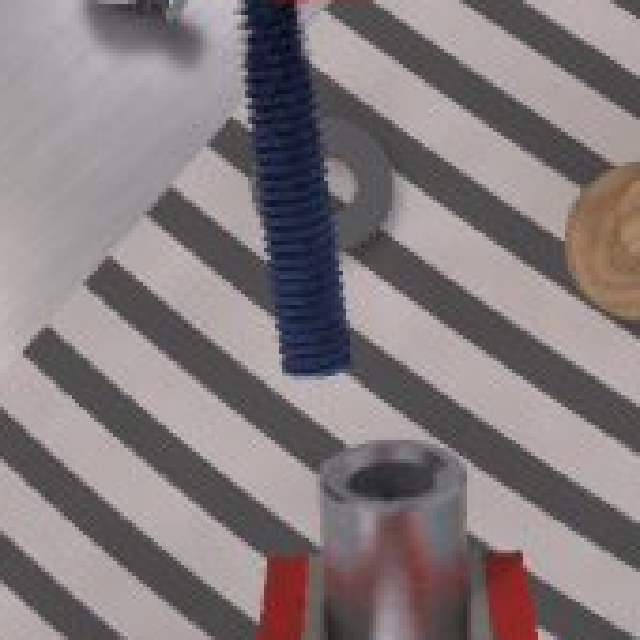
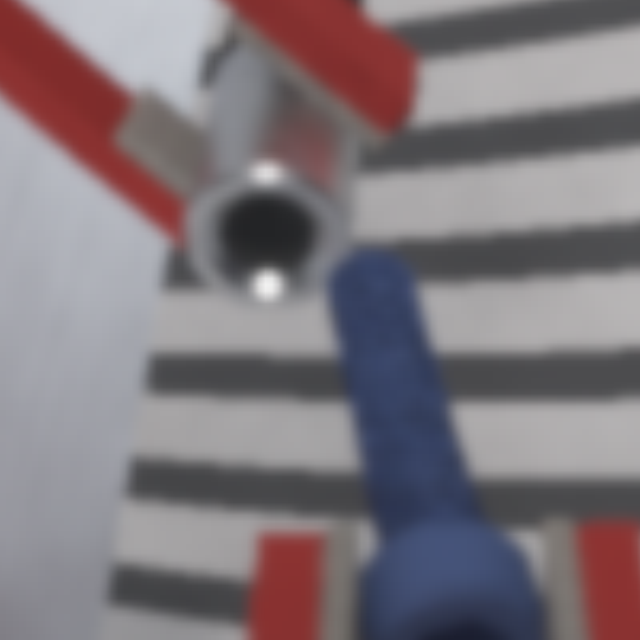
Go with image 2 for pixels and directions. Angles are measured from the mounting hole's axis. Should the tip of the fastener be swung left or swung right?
It should be swung right.
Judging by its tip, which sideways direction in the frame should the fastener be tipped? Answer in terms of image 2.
Right
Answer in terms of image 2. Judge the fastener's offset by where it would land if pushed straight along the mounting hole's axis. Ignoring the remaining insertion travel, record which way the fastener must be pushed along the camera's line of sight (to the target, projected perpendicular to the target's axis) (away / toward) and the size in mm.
Away, 1.9 mm
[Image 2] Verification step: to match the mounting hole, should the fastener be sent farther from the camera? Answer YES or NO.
YES
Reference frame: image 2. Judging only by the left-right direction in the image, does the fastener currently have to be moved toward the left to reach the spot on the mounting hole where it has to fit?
Yes
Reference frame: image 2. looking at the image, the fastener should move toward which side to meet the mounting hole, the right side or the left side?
the left side
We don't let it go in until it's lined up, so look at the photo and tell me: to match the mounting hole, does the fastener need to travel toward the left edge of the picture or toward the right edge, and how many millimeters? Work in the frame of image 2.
Toward the left edge, 7.0 mm
